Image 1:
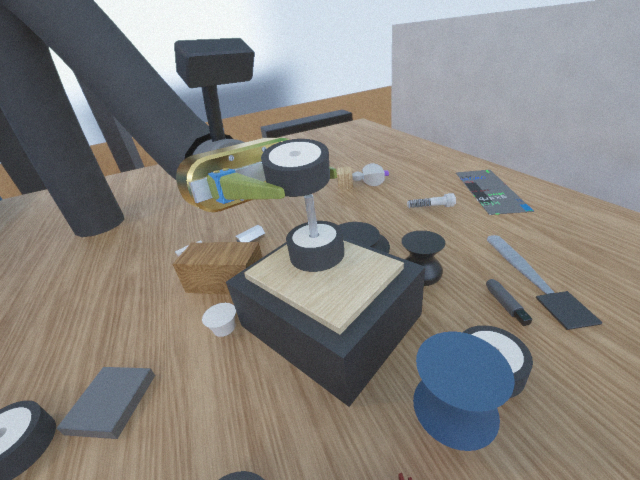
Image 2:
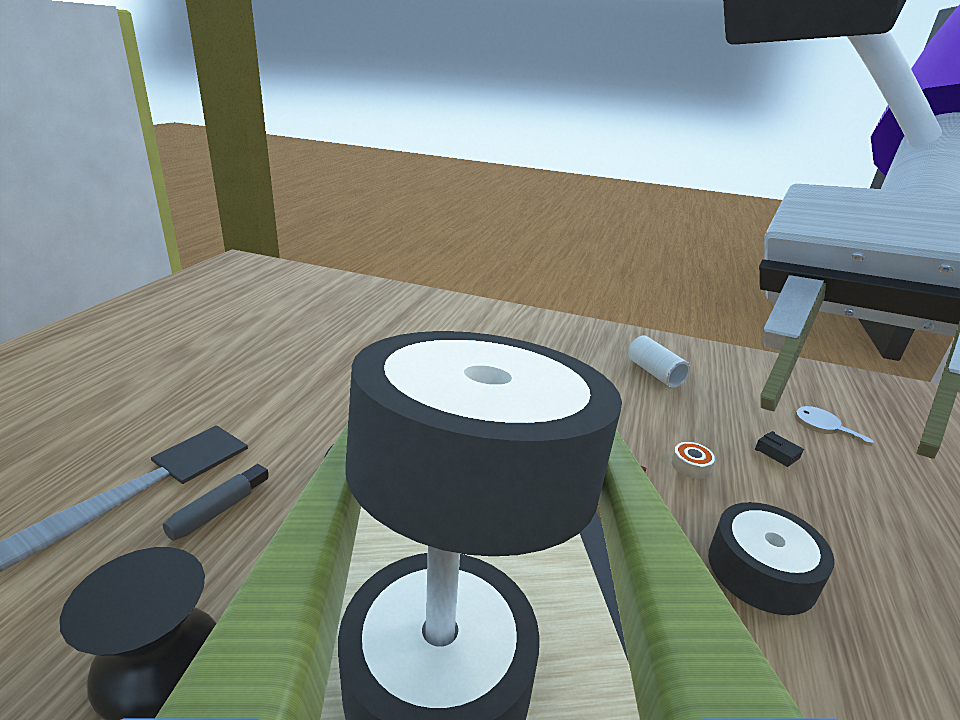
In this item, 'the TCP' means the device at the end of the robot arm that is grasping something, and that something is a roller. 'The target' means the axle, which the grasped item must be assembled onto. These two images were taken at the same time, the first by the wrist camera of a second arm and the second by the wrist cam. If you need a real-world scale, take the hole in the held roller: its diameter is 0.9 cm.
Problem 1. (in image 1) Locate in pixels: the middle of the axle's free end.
(308, 195)

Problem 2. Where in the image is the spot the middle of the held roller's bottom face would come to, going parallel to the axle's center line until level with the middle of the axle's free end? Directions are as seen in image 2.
(468, 528)

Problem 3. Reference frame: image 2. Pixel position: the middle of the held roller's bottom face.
(472, 474)

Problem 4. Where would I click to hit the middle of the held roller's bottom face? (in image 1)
(298, 179)

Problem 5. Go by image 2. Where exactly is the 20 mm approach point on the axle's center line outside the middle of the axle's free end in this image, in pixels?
(449, 441)

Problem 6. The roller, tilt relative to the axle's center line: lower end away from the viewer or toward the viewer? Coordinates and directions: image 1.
away

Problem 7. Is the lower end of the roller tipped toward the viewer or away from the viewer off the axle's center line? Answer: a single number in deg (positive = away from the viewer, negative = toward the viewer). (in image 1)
9.3

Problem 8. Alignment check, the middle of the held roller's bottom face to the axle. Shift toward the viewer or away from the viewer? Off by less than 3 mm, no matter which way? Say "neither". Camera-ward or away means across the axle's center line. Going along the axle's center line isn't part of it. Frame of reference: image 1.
neither

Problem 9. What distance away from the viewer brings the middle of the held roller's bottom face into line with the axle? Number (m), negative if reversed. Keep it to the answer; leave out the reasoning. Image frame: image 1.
0.000

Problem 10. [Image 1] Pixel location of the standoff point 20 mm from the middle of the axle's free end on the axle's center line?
(304, 171)

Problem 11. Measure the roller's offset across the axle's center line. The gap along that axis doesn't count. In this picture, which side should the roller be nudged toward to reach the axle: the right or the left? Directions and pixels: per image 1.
It should be nudged toward the right.

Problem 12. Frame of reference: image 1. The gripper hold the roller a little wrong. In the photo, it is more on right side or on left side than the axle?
Left side

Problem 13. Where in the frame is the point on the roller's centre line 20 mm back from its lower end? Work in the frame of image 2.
(486, 381)

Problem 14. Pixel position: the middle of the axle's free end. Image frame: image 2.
(445, 516)

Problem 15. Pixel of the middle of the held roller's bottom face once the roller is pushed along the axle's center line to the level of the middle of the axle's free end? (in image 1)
(301, 196)

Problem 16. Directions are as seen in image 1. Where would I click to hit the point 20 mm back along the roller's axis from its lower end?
(295, 155)

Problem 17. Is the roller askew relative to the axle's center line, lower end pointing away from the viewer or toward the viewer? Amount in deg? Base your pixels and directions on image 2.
toward, 8.6°

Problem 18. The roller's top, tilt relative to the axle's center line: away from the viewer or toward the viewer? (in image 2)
away

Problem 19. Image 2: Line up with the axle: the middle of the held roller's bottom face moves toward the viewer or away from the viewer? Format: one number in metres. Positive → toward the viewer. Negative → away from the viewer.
-0.003
